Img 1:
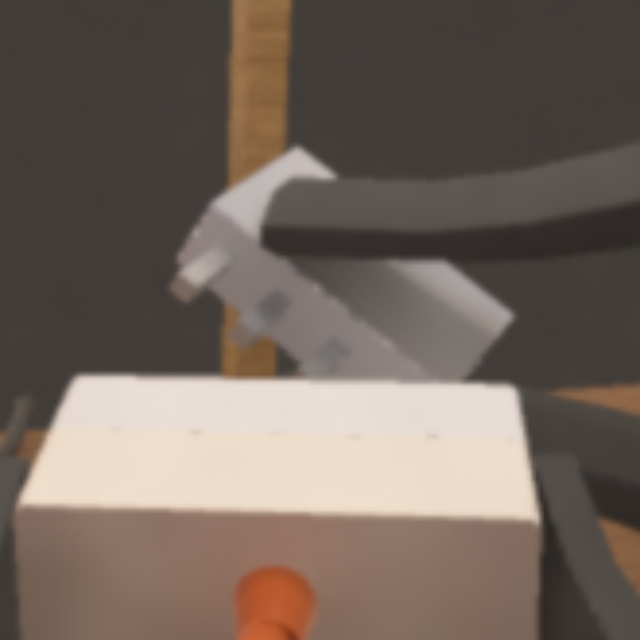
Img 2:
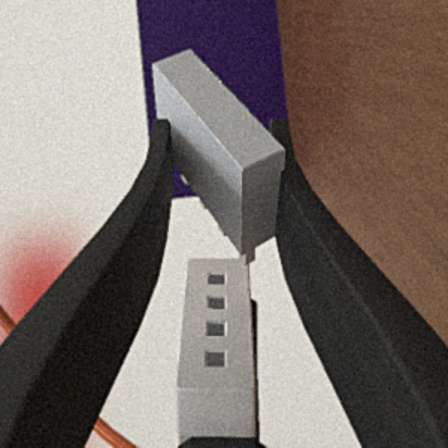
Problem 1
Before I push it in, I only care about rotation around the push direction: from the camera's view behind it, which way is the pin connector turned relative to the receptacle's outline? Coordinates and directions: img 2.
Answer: Counterclockwise
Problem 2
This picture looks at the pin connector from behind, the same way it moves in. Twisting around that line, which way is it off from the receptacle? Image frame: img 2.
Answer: Counterclockwise.
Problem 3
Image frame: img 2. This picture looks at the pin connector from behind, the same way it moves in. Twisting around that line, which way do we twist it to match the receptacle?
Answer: Clockwise.
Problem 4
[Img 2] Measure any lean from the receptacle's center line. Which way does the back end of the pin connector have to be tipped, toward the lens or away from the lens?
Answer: Away from the lens
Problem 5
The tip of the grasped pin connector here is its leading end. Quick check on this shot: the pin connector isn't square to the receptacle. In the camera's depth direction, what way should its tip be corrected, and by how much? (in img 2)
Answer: Toward the camera, 20°
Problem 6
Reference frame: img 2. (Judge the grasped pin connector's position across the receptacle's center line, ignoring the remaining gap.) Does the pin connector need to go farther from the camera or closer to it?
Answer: Closer to the camera, by 3.5 mm.
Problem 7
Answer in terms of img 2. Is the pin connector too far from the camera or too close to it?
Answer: Too far from the camera, by 3.5 mm.
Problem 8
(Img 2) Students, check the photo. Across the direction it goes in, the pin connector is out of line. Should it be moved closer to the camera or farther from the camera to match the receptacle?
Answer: Closer
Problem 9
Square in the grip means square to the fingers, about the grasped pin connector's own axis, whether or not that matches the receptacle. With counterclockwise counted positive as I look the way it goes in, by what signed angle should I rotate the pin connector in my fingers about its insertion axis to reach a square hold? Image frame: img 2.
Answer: -32°
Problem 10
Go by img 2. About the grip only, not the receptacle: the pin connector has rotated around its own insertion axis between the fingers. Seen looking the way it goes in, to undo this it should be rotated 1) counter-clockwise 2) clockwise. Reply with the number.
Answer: 2
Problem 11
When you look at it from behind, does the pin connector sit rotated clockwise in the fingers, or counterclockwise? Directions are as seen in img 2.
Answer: counterclockwise
